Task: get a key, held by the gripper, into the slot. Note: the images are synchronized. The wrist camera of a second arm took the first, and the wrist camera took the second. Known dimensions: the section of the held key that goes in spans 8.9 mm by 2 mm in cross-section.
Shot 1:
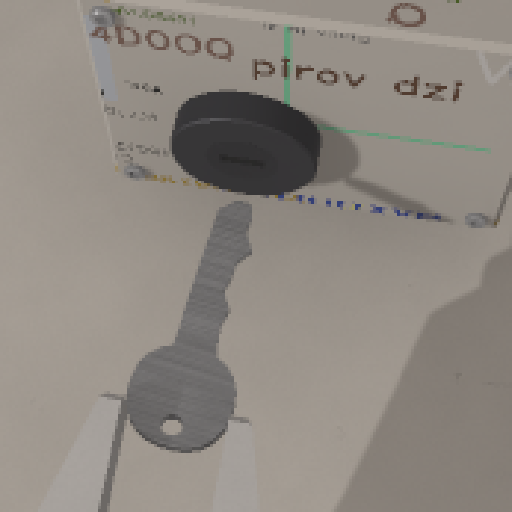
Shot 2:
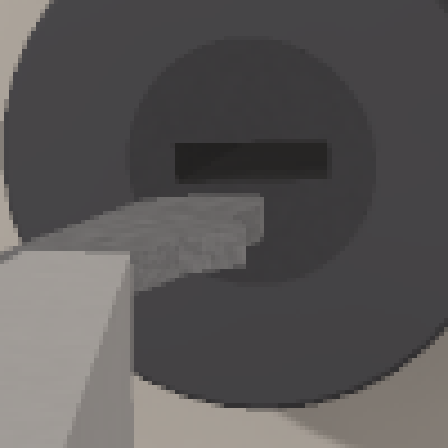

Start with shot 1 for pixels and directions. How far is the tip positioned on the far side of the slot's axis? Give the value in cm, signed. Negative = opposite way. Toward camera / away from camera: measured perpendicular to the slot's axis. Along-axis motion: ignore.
+0.11
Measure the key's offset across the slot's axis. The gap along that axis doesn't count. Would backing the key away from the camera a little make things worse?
Yes
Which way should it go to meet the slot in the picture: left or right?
Left
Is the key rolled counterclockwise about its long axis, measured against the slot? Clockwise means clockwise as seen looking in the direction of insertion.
No
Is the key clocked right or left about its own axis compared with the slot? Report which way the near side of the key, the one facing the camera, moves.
Right
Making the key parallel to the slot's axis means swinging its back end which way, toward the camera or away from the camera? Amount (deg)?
Away, 1 degree
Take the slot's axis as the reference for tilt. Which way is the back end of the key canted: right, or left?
It's canted left.
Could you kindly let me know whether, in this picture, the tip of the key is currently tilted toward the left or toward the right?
The tip is tilted toward the right.
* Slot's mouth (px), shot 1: (242, 160)
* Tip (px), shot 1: (244, 204)
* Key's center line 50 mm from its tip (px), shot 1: (169, 435)
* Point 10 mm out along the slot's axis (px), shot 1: (233, 203)
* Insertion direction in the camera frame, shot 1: [0.15, -0.82, 0.56]
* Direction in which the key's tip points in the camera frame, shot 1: [0.24, -0.78, 0.58]
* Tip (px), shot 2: (241, 212)
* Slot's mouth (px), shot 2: (251, 161)
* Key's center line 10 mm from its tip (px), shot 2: (168, 243)
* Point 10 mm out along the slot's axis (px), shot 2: (200, 193)
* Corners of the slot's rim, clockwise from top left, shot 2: (173, 144), (328, 140), (330, 179), (176, 183)
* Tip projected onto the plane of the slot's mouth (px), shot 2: (286, 182)
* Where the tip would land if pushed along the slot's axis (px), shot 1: (251, 165)
